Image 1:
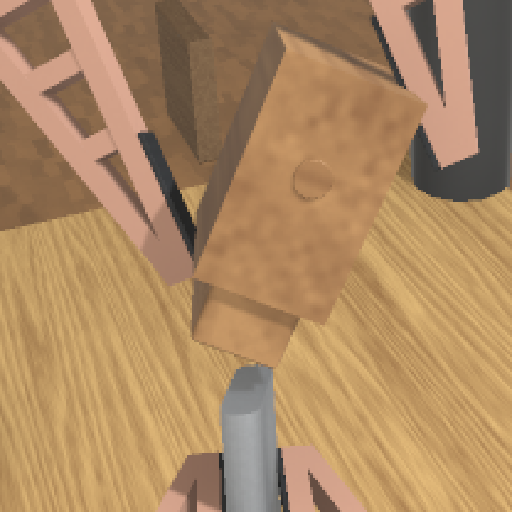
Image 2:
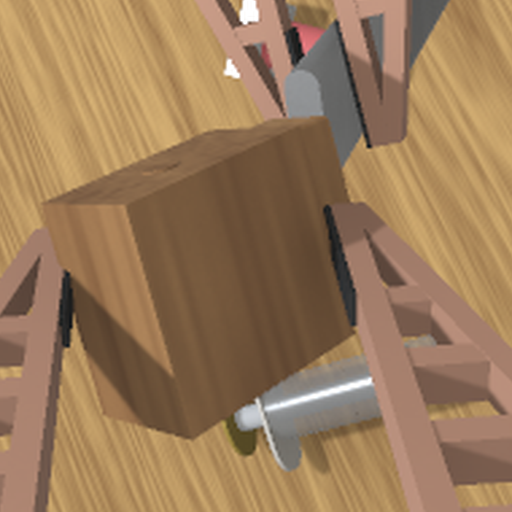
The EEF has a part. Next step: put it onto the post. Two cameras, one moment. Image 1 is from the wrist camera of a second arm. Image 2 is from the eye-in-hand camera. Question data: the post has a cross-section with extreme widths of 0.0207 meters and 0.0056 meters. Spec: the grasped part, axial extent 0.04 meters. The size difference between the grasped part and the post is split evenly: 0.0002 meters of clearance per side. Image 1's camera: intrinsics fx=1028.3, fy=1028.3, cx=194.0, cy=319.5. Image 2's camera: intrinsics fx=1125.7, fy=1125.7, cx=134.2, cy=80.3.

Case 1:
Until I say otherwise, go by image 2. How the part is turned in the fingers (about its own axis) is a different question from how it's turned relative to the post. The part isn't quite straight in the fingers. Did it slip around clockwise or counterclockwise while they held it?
It slipped around counterclockwise, 16 degrees.
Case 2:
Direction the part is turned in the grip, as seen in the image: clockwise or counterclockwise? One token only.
counterclockwise
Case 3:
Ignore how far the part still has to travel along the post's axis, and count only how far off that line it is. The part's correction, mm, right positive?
-4.5 mm
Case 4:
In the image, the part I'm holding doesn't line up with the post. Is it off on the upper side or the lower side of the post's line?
lower
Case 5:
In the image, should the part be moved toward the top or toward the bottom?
Top
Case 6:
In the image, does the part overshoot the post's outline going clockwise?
No.
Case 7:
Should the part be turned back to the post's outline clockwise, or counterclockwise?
clockwise
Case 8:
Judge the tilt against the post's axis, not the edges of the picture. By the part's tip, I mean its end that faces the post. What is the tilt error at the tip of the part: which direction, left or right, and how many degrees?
Right, 26°
